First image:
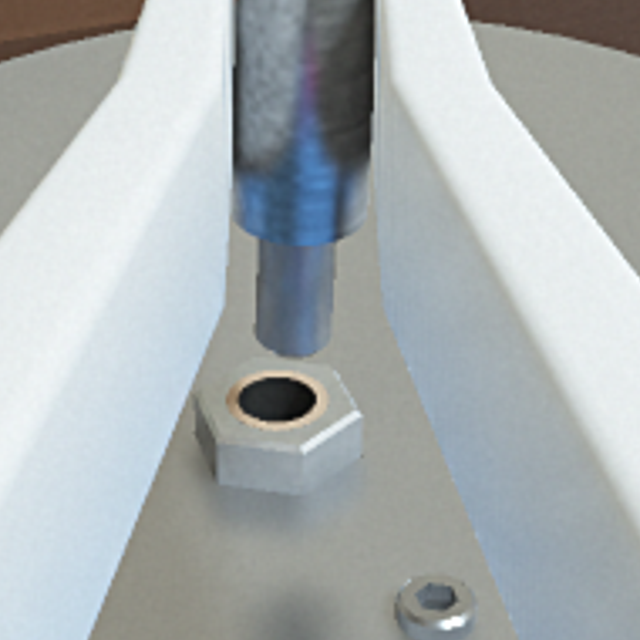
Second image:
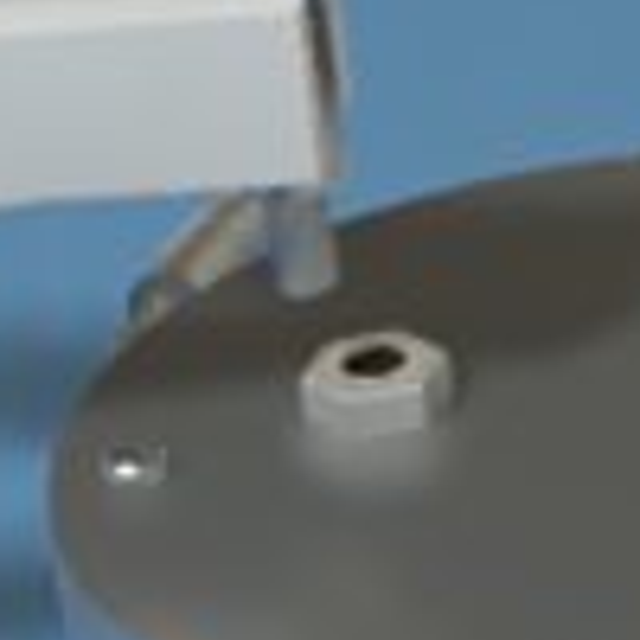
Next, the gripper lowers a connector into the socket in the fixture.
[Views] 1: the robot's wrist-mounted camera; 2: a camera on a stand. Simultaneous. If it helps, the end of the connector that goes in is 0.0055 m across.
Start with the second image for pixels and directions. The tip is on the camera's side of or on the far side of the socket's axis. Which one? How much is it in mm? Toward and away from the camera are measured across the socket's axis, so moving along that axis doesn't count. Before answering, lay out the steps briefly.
The second image: tip at (308, 288), socket at (374, 362)
The first image: tip at (292, 343), socket at (277, 399)
Let g be the gap along the axis, d the offset away from the second image's camera, and s the offset to the right in the second image
s ≈ -4.8 mm
In the second image it looks 7.0 mm out along the axis: 0.89 g + 0.46 d = 7.0
In the first image it looks 1.1 mm across the axis (right is positive): -0.98 d - 0.18 s = 1.1
Solving: g = 8.0 mm, d = -0.2 mm
Final answer: camera's side, 0.2 mm

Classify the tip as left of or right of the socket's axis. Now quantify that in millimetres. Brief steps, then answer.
Tip at (308, 288), socket at (374, 362)
Gap along the axis ≈ 8.0 mm
Pushed straight in, it lands at (318, 370)
Its miss has a component of 56.0 px left
Scale that way ≈ 11.65 px/mm
Offset = 56.0 / 11.65 = 4.8 mm
Final answer: left, 4.8 mm

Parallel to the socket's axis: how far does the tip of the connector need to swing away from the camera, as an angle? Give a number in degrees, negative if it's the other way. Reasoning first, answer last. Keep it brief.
Tip at (308, 288)
10 mm back along its center line: (294, 185)
If it were straight, that would be at (295, 183)
The difference has a component of 1.8 px towards the camera
At about 5.06 px/mm, that's 1.8 / 5.06 = 0.4 mm
Its tail end leans asin(0.4 / 10) = 2° that way, so its tip points away from the camera
Final answer: -2
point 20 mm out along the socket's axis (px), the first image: (275, 165)
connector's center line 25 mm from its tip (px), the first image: (305, 28)
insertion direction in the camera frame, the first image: [0.00, 0.92, 0.38]
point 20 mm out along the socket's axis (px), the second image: (348, 153)
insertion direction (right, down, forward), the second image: [0.07, 0.89, 0.45]
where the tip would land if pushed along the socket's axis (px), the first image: (292, 436)

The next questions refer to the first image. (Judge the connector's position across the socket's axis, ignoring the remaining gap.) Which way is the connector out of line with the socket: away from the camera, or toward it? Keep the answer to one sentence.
It is out of line toward the camera.

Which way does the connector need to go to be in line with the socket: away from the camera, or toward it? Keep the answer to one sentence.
It needs to go away from the camera.
